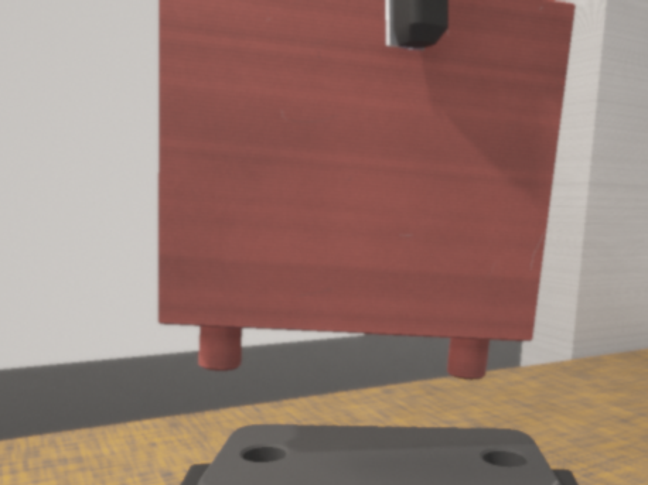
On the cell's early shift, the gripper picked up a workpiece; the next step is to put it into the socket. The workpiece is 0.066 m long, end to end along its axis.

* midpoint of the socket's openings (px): (384, 454)
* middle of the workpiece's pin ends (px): (346, 371)
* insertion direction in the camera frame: [-0.02, 0.97, 0.23]
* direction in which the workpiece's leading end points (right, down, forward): [-0.08, 0.97, 0.21]
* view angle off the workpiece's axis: 76°
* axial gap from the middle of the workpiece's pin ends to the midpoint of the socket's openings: 17 mm
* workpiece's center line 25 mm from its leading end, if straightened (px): (347, 237)
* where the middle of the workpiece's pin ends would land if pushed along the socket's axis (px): (346, 453)
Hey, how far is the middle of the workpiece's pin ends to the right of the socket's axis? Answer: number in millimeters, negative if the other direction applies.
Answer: -7
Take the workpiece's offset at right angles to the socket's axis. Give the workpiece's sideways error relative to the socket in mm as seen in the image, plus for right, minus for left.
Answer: -7 mm
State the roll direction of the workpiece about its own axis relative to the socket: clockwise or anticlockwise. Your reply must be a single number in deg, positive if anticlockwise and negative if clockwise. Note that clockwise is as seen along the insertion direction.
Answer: 9
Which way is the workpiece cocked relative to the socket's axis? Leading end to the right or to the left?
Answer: left
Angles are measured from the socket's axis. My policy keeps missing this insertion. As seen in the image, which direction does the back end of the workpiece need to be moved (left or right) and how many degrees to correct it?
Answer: Left, 4 degrees
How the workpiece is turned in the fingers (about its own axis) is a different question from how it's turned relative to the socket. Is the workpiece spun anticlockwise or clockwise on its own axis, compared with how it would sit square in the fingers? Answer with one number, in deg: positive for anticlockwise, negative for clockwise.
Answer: -28
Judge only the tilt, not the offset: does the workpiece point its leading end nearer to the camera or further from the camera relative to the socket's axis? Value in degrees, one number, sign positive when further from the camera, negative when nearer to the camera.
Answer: -1
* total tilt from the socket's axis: 4°
